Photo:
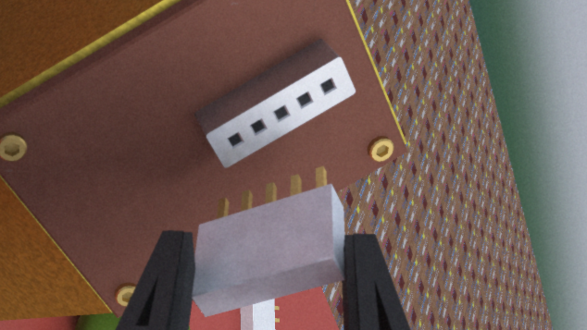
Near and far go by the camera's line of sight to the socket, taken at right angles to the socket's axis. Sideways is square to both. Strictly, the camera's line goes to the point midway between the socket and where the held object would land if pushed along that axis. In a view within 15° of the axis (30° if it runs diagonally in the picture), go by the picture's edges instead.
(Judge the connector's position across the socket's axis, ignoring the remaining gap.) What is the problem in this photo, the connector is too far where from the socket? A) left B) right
A
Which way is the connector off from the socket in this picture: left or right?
left
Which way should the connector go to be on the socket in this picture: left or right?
right
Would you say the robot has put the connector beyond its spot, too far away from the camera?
Yes
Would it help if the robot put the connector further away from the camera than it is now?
No
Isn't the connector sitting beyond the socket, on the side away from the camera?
Yes
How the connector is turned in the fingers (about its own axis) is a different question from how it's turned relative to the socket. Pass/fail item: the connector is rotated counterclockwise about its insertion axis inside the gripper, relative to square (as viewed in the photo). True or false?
True
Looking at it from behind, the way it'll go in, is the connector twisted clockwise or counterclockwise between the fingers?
counterclockwise
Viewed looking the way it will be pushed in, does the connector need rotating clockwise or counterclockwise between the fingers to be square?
clockwise
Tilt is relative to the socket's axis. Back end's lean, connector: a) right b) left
b
